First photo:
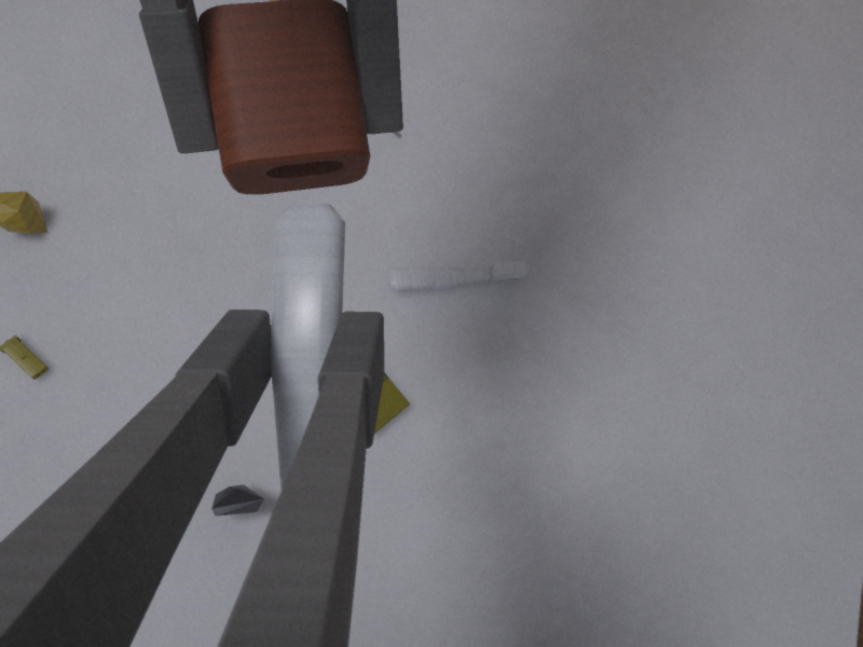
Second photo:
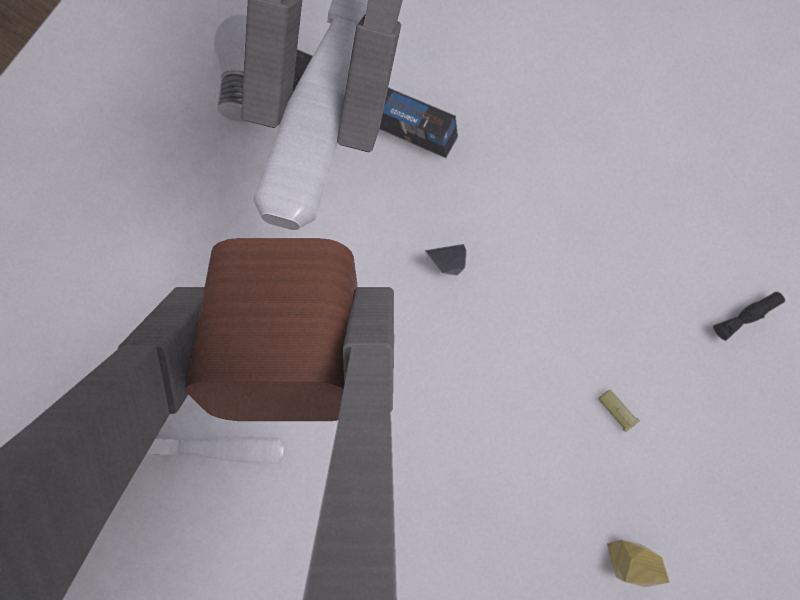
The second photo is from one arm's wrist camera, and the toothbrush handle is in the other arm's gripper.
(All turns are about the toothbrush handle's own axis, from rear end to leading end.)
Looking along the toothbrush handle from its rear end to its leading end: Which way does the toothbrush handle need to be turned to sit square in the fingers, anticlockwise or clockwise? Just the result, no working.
clockwise
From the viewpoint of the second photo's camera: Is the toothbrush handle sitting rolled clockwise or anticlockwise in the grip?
clockwise
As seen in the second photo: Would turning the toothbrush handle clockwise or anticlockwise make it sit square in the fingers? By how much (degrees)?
anticlockwise, 3 degrees
